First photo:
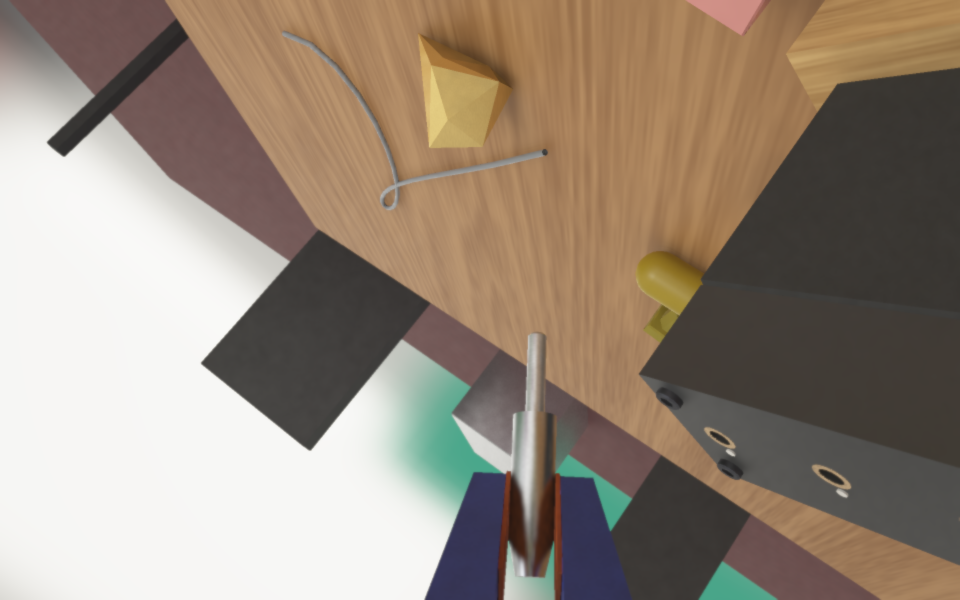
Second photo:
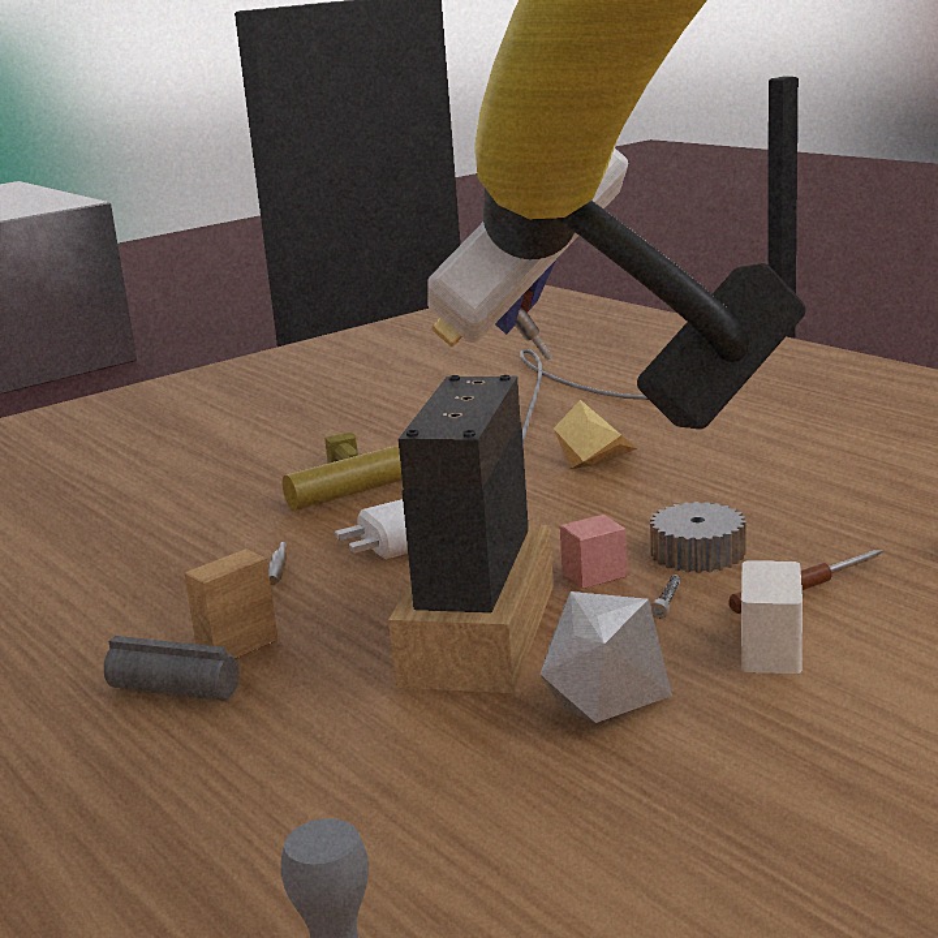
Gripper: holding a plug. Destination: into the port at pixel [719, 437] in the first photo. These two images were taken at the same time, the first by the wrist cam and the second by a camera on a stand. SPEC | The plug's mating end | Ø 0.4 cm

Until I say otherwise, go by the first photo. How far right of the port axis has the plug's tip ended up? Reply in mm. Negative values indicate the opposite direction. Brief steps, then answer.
Leading end at (537, 333), port at (719, 437)
Gap along the axis ≈ 4.0 mm
Pushed straight in, it lands at (548, 319)
Its miss has a component of 208.1 px left
Scale that way ≈ 4.86 px/mm
Offset = 208.1 / 4.86 = 42.8 mm
=> -42.8
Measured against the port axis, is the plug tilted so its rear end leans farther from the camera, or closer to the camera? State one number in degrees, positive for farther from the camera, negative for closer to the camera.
-2
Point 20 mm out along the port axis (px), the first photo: (667, 519)
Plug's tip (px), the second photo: (549, 358)
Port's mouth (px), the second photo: (478, 382)
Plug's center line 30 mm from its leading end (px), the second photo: (520, 317)
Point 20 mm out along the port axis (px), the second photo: (475, 344)
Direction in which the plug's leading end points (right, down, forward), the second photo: [0.53, 0.64, 0.56]
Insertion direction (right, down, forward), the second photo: [0.07, 0.93, 0.36]
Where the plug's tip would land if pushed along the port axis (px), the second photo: (549, 365)
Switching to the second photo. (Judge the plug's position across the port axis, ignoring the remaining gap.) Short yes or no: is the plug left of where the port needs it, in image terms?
No
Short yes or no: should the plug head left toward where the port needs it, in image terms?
Yes
